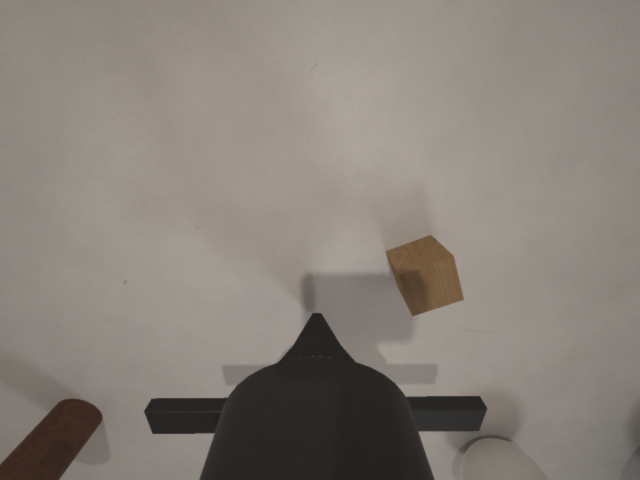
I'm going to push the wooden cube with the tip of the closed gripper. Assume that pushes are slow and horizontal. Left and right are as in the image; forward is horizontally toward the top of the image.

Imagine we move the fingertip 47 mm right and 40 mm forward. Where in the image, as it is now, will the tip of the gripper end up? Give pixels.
(405, 259)

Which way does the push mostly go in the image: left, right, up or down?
right

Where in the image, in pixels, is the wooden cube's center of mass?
(422, 273)

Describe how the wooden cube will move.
It slides, and turns clockwise by about 25° (seen from above).
